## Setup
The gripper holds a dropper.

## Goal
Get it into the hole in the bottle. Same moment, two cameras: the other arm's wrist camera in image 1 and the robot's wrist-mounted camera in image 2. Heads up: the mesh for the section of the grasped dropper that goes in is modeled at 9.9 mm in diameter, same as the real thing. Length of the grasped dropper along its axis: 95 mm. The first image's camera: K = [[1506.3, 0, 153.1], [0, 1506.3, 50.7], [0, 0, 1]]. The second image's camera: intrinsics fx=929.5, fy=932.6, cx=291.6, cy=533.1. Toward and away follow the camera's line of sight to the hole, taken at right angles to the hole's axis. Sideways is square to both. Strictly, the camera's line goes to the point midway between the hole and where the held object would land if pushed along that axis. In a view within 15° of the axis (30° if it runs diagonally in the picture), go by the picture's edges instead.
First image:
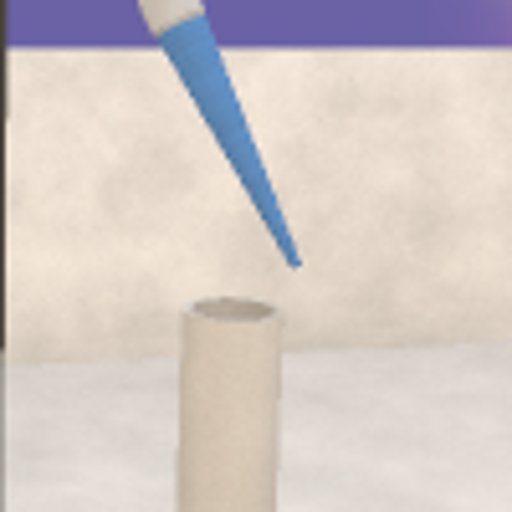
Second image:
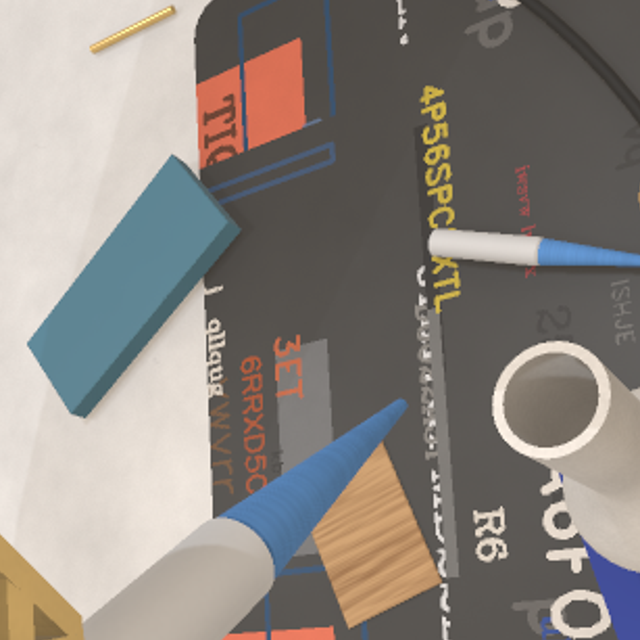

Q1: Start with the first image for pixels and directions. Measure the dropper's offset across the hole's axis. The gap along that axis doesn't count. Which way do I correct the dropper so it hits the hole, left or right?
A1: left
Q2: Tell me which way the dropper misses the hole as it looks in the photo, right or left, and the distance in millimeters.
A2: Right, 10.8 millimeters
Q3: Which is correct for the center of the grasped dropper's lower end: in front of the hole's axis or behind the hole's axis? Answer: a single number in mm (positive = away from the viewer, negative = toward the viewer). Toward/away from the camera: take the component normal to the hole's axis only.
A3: 18.9
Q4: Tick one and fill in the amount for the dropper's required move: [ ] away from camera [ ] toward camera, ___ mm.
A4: Toward camera, 18.9 mm
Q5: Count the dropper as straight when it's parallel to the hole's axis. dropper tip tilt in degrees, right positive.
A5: 28
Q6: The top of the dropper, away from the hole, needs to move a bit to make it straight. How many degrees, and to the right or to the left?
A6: 28° to the right
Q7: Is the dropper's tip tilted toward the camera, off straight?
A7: Yes.
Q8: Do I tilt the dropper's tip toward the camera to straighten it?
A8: No.
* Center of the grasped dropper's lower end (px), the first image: [297, 267]
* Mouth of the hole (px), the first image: [232, 309]
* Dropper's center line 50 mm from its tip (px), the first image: [177, 20]
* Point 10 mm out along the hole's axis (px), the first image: [234, 250]
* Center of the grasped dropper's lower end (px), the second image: [401, 405]
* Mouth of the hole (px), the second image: [549, 399]
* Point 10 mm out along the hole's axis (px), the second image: [527, 383]
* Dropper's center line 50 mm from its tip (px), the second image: [230, 563]
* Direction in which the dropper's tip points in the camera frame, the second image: [0.47, -0.45, 0.76]
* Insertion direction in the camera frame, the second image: [0.53, 0.09, 0.85]
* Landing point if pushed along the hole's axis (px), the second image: [409, 408]
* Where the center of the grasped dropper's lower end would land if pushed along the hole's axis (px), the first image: [296, 283]
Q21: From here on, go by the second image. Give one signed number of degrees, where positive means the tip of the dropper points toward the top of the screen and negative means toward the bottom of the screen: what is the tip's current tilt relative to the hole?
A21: 27
